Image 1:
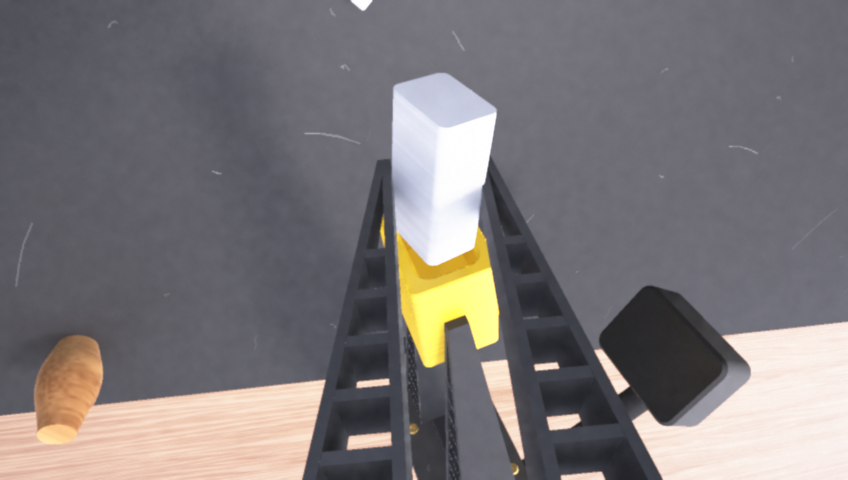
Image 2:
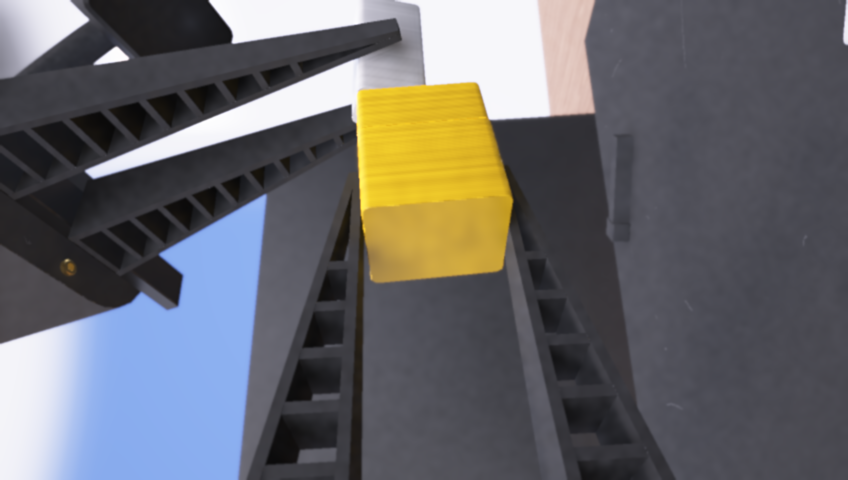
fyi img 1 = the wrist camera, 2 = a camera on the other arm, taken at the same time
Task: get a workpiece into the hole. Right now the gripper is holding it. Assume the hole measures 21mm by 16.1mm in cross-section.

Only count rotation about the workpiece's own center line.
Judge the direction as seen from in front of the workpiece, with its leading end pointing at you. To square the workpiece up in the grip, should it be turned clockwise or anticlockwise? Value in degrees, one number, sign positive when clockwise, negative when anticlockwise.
-30
